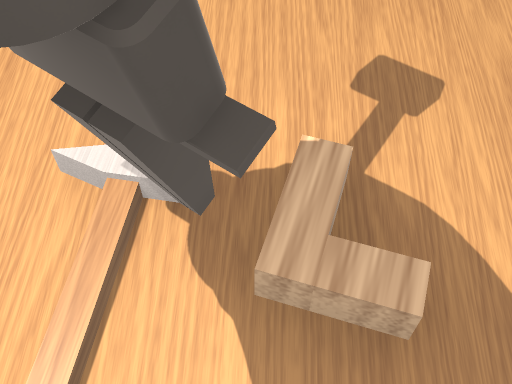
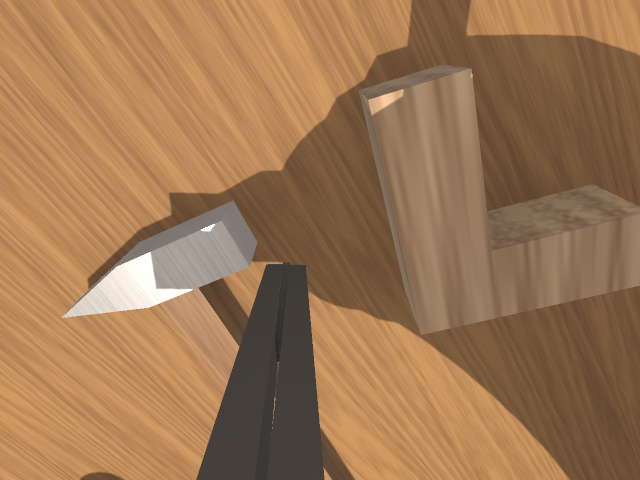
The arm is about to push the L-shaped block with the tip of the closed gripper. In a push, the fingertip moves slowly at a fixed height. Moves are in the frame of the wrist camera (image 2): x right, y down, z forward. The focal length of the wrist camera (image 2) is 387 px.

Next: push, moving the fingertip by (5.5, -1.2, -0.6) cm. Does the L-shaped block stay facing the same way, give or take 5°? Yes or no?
Yes
